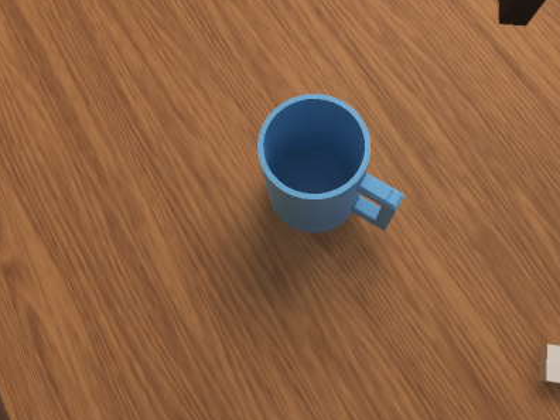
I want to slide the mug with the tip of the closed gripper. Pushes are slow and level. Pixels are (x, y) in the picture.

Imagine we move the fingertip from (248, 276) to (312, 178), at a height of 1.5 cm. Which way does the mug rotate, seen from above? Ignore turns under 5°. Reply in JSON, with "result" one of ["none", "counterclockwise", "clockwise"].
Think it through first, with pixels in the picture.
In the picture, it goes mostly up.
The center of mass is at (321, 176). Projected to the push's height, it's at (321, 186).
The push's line passes left of the center of mass.
Pushing up, left of the center of mass, turns it clockwise.
Answer: {"result": "clockwise"}
